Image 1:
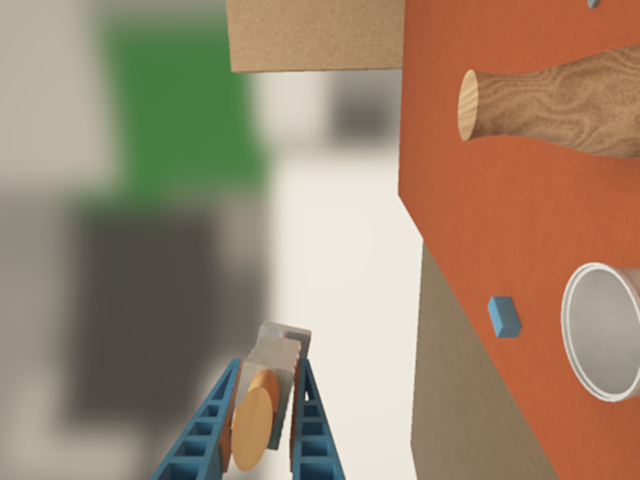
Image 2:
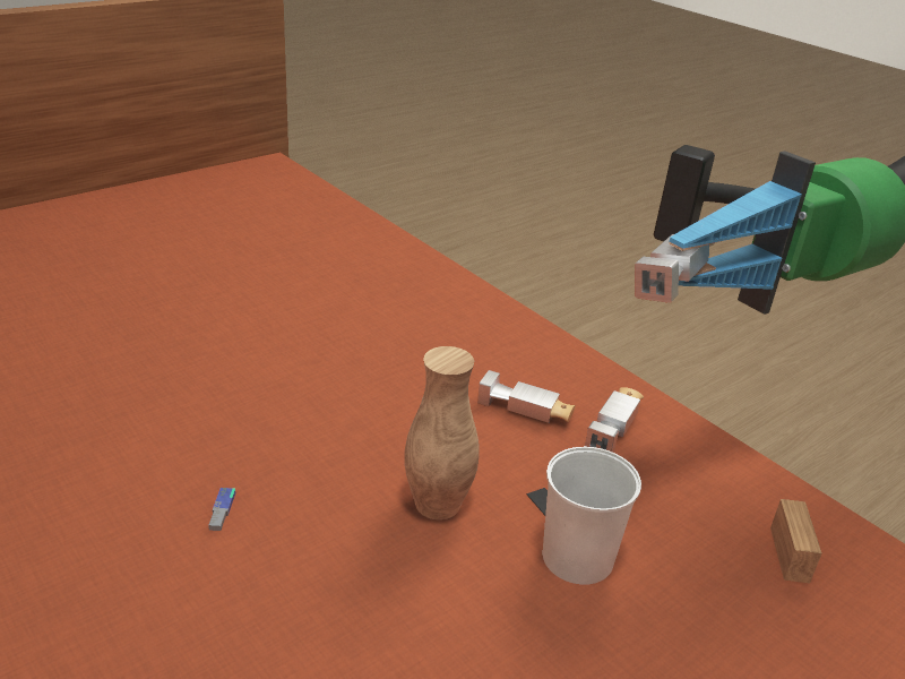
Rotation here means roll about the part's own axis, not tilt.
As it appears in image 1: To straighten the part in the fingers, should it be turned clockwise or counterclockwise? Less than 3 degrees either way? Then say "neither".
counterclockwise
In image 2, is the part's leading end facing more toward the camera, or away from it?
toward
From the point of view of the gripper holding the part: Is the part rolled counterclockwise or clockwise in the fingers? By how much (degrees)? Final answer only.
clockwise, 11 degrees
